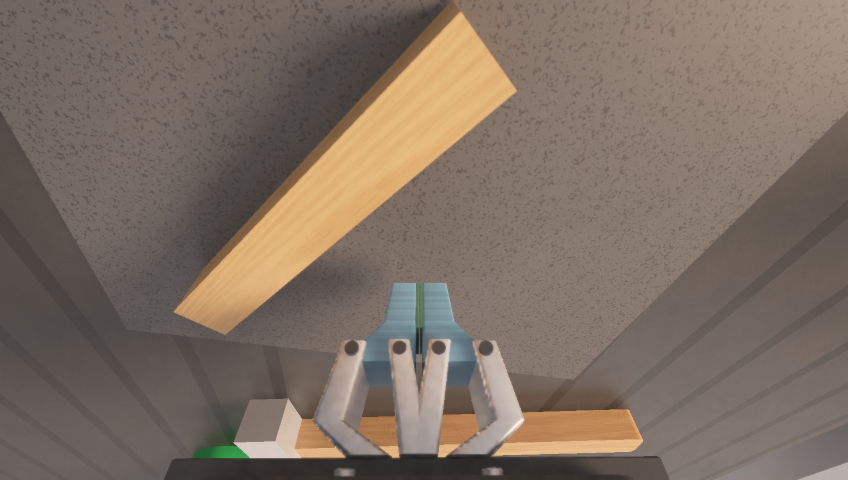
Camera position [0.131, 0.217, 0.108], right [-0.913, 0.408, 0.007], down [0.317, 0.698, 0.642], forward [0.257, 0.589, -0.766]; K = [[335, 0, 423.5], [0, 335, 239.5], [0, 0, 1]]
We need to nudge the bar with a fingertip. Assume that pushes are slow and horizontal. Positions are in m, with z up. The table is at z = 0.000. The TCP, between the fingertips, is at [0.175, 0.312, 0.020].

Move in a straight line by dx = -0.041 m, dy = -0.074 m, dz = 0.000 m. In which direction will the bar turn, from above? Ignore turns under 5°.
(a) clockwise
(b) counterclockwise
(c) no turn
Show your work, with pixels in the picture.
The push goes from [419, 299] to [447, 66].
In the picture, it goes mostly up.
The center of mass is at [312, 206]. Projected to the push's height, it's at [306, 220].
The push's line passes right of the center of mass.
Pushing up, right of the center of mass, turns it counterclockwise.
Answer: b

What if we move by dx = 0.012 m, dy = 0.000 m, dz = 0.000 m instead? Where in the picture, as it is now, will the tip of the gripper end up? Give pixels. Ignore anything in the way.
[392, 307]
